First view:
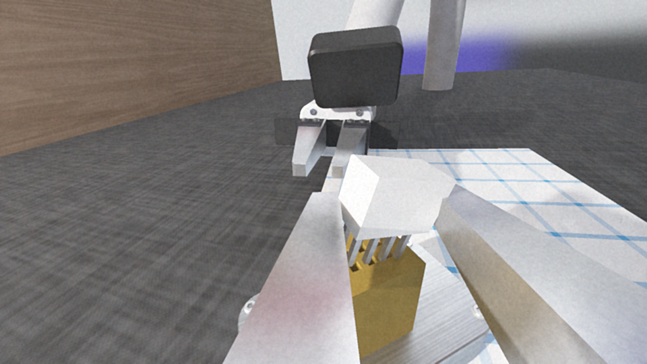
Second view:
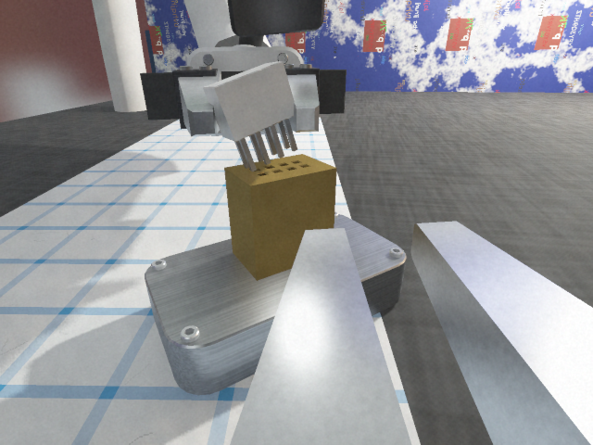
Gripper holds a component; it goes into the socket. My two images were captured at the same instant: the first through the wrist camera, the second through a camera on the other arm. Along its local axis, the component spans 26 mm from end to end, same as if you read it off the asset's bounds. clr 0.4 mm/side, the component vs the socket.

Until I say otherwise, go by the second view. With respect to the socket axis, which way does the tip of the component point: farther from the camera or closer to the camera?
Farther
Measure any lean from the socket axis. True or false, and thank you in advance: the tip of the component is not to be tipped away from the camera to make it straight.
True
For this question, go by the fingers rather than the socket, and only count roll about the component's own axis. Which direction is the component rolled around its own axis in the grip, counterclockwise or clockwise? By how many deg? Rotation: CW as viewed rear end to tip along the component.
21.2° counterclockwise
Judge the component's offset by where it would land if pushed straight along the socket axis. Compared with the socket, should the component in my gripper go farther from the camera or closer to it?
It should go closer to the camera.
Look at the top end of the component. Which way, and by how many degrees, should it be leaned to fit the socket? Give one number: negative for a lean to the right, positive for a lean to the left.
-16.3°
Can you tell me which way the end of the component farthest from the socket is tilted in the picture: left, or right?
Left
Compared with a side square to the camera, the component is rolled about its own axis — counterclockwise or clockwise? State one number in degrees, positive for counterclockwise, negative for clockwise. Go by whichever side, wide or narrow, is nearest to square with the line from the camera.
20.4
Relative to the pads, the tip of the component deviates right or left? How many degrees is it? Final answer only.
16.5° right
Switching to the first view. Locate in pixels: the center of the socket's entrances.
[358, 257]
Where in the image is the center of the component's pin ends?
[368, 253]
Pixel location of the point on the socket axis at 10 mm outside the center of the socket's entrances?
[358, 229]
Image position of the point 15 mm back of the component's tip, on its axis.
[387, 208]
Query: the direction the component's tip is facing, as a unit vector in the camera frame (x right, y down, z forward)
[-0.22, 0.87, 0.45]
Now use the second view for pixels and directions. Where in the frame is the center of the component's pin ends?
[271, 158]
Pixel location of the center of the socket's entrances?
[280, 167]
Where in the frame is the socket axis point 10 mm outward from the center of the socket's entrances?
[279, 136]
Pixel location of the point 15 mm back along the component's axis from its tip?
[255, 112]
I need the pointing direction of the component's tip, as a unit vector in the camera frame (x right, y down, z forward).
[0.29, 0.83, 0.48]
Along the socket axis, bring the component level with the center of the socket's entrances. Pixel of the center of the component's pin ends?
[271, 166]
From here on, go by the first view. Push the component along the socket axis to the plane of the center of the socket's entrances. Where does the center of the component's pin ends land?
[368, 260]
